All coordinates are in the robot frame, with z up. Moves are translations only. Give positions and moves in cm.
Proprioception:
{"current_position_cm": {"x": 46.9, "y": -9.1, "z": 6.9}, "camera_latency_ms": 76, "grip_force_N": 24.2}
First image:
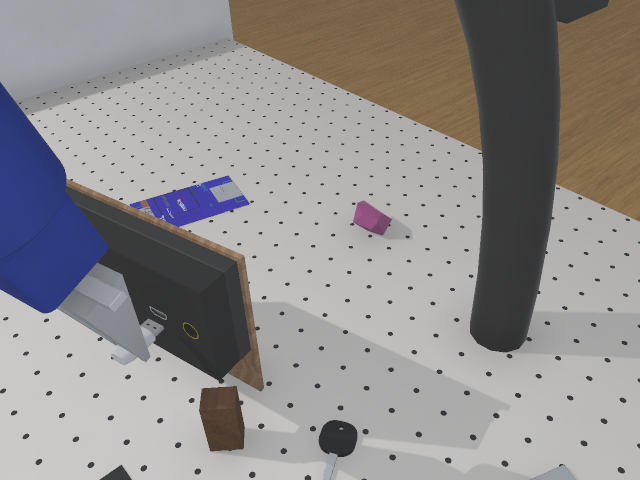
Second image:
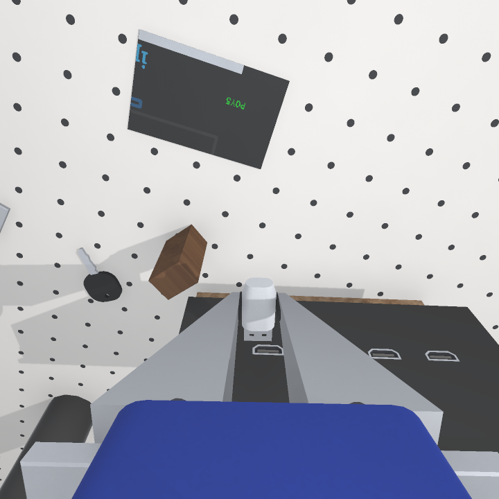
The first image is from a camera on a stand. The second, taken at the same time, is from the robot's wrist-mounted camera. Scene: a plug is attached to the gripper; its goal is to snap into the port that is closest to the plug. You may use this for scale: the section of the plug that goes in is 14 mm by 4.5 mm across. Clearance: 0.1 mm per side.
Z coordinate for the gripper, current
6.9
